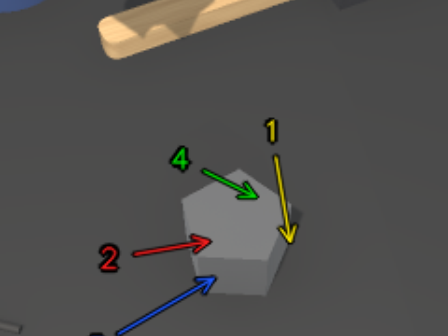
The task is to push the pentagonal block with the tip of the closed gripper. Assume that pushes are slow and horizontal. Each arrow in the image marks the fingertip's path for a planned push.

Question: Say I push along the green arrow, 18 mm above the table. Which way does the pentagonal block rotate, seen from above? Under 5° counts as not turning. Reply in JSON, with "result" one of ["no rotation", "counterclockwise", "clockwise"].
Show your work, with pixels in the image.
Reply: The push goes from [203, 170] to [255, 196].
In the image, it goes mostly right.
The center of mass is at [235, 236].
The push's line passes above the center of mass.
Pushing right, above the center of mass, turns it clockwise.
Answer: {"result": "clockwise"}
